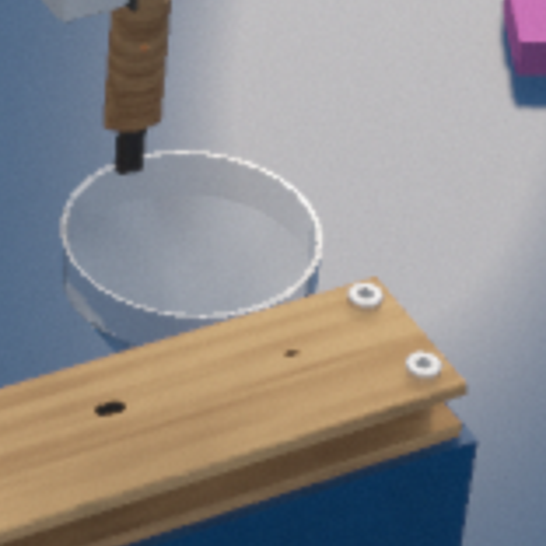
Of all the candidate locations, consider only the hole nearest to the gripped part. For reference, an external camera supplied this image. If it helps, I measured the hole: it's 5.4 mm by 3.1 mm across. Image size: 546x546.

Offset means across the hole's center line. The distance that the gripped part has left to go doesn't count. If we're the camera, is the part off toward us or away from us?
away from us

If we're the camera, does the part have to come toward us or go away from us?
toward us
